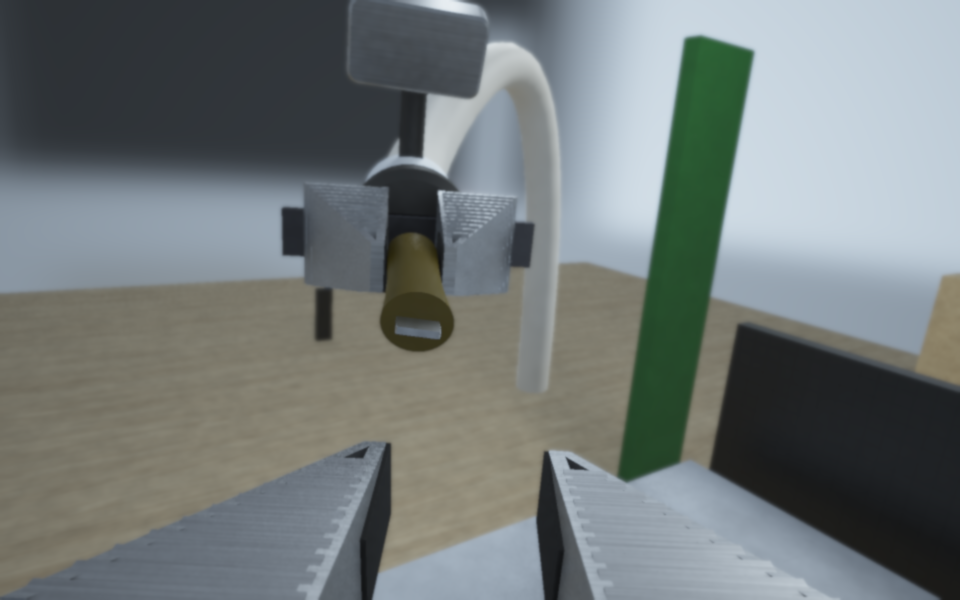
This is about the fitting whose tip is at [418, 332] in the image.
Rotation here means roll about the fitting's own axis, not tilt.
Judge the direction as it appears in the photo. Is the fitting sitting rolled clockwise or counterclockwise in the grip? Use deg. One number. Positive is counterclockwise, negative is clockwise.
-6

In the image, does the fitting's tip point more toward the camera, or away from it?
Toward
